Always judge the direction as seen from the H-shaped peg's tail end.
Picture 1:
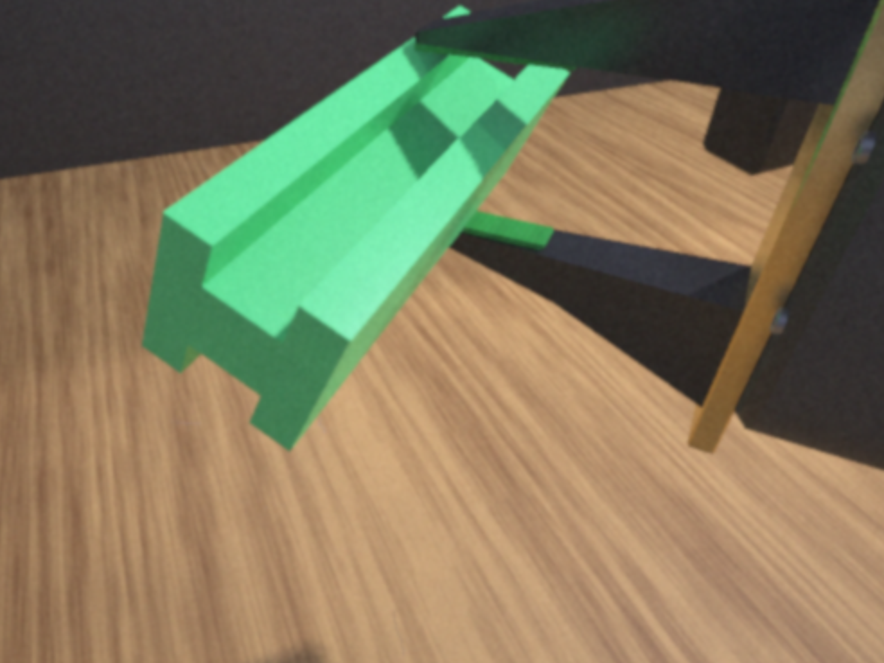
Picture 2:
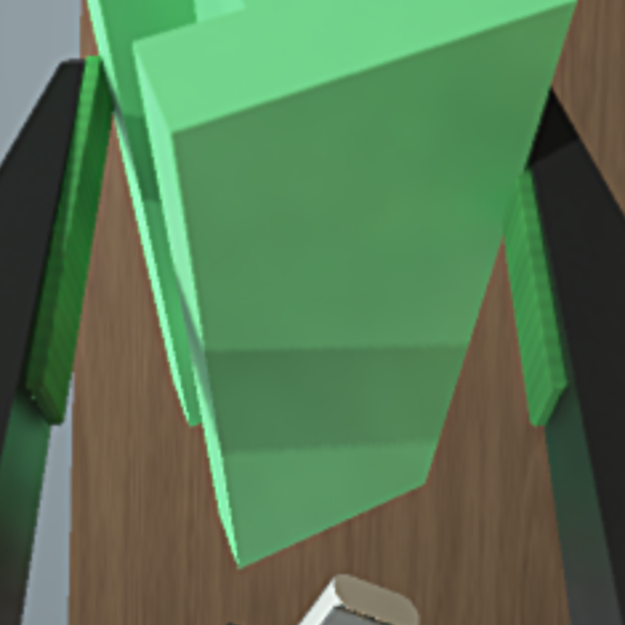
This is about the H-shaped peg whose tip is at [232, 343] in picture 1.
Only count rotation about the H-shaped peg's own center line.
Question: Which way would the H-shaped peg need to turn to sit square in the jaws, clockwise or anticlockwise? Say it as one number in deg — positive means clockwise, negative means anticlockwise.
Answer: 23
